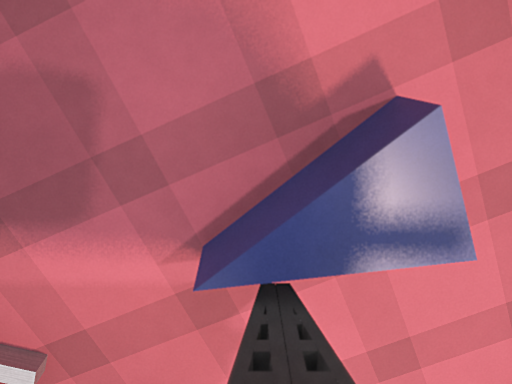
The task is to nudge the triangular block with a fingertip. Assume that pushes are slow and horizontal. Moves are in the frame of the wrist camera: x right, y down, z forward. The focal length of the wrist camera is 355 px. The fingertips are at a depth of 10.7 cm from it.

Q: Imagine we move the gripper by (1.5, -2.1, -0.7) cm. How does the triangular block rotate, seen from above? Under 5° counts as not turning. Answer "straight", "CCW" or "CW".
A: CW

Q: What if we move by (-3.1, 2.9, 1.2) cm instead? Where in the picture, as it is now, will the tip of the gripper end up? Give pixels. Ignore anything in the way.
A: (179, 370)
